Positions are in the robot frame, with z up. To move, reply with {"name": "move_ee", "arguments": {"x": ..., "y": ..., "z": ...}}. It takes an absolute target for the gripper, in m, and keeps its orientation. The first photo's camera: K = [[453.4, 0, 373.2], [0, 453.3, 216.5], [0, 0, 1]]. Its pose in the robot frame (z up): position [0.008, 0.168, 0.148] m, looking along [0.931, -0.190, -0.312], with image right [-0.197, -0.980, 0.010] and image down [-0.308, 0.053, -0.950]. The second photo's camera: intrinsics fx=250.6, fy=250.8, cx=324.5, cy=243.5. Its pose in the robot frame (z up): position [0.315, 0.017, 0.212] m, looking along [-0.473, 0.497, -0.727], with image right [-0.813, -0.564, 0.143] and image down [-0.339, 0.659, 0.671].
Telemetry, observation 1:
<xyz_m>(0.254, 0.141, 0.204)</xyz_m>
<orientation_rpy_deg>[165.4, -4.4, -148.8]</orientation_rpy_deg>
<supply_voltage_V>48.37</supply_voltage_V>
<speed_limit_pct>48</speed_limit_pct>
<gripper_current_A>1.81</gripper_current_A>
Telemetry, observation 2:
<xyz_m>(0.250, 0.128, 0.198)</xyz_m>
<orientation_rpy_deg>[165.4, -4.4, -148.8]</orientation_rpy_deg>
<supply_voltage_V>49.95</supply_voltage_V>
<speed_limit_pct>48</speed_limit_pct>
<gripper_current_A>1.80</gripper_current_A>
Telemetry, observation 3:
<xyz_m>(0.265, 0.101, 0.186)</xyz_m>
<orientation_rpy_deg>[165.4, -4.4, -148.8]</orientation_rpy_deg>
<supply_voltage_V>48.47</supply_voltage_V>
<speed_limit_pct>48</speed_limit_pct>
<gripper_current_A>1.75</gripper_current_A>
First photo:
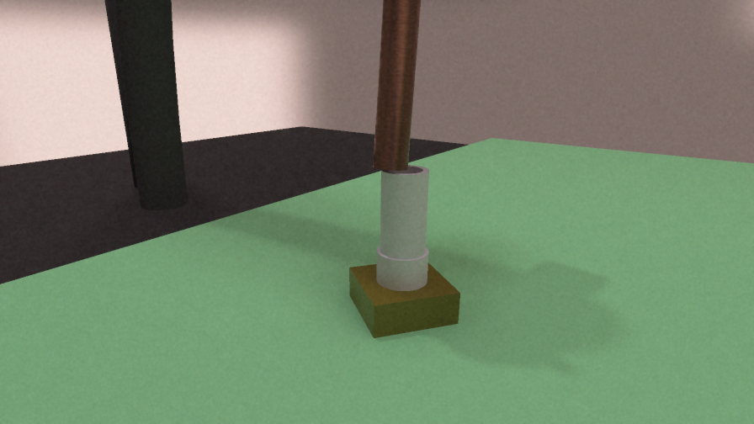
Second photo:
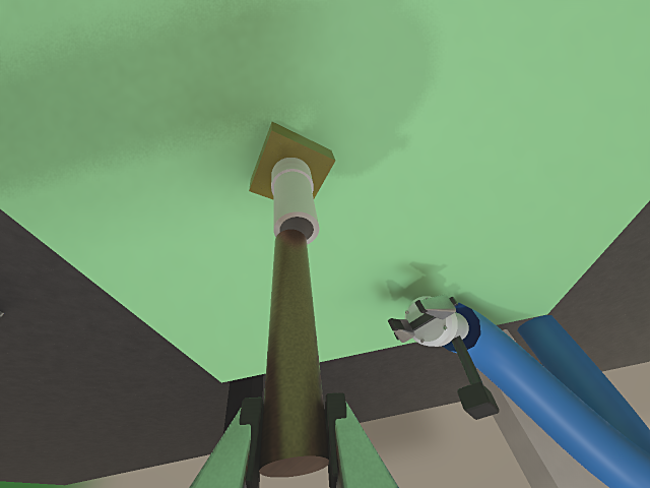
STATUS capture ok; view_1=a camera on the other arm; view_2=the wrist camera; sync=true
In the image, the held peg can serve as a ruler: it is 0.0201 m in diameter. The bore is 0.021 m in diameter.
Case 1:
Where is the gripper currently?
(0.265, 0.101, 0.186)

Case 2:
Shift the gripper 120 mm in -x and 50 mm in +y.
{"name": "move_ee", "arguments": {"x": 0.145, "y": 0.151, "z": 0.186}}

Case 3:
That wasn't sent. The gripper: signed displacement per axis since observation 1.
(0.011, -0.040, -0.018)
